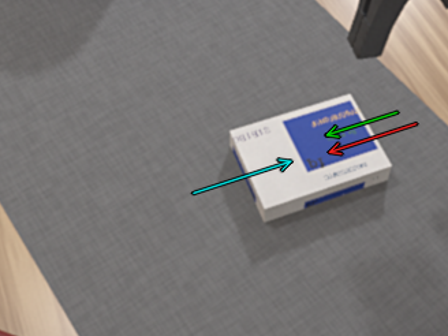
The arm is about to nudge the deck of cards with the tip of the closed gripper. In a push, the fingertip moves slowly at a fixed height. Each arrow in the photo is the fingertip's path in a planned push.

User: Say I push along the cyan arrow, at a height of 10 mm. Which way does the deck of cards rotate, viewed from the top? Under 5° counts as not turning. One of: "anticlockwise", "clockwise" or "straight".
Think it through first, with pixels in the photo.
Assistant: The push goes from (193, 193) to (290, 161).
In the photo, it goes mostly right.
The center of mass is at (308, 155).
The push's line passes through the center of mass.
Pushing right, through the center of mass, slides it with almost no turn.
Answer: straight
